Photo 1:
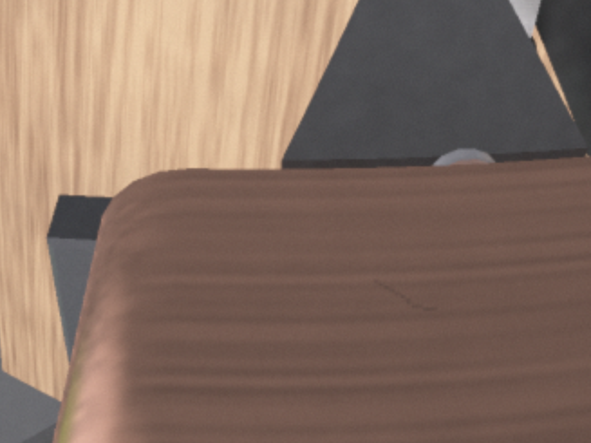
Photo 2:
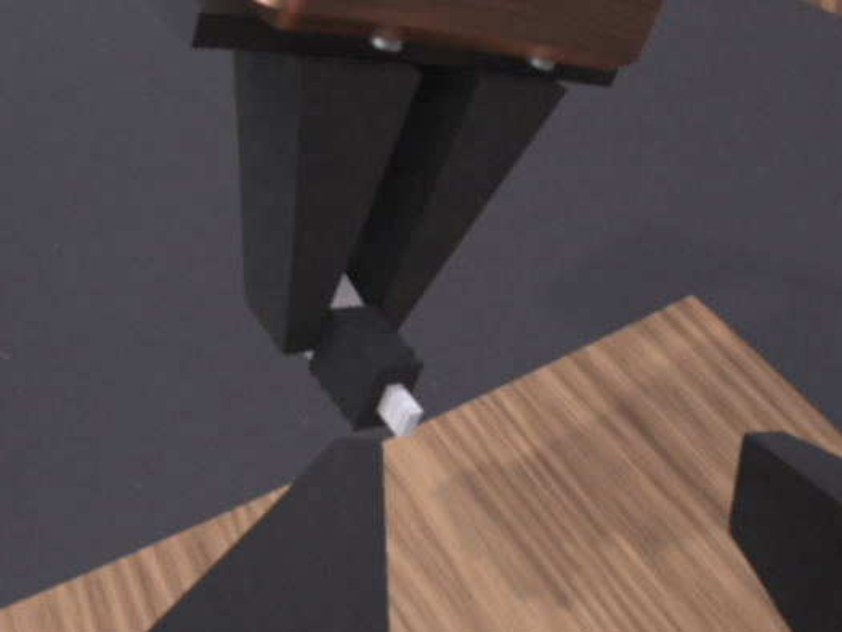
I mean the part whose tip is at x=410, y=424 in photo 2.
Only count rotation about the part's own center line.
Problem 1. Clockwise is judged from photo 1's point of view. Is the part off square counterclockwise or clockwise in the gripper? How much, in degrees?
2° counterclockwise
